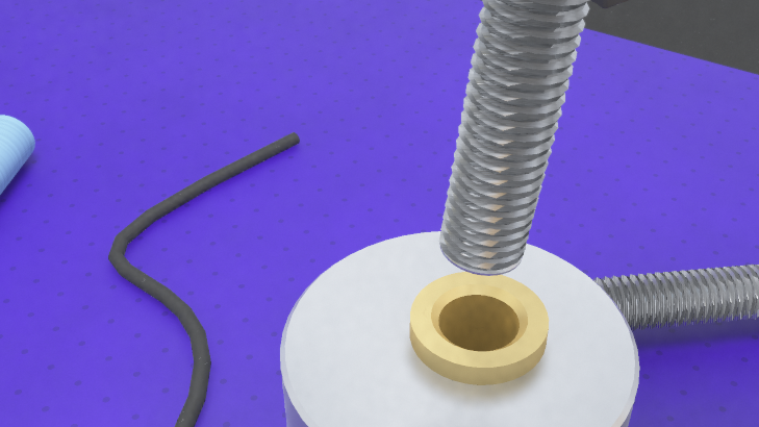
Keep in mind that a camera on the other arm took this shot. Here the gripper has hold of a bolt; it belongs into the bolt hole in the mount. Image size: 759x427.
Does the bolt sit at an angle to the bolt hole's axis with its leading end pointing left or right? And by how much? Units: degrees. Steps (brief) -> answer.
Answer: Leading end at x=480, y=249
50 mm back along its center line: x=524, y=51
If it were straight, that would be at x=496, y=48
The difference has a component of 28.0 px right
At about 5.21 px/mm, that's 28.0 / 5.21 = 5.4 mm
Its rear end leans asin(5.4 / 50) = 6° that way, so its leading end points left
Answer: Left, 6 degrees

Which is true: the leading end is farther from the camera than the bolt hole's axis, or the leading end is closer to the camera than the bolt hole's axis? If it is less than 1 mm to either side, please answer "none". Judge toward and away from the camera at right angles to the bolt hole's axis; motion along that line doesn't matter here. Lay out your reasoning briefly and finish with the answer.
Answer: Leading end at x=480, y=249, bolt hole at x=479, y=316
Gap along the axis ≈ 30.5 mm
Pushed straight in, it lands at x=473, y=344
Its miss has a component of 28.2 px closer to the camera
Scale that way ≈ 2.78 px/mm
Offset = 28.2 / 2.78 = 10.1 mm
Answer: Closer
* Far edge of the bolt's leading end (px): x=482, y=224
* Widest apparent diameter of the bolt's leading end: 80 px
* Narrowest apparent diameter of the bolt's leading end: 50 px
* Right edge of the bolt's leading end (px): x=520, y=255
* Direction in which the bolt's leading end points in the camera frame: [-0.13, 0.78, 0.61]
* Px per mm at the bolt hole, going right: 3.9
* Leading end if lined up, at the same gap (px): x=487, y=222
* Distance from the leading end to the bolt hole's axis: 10.2 mm
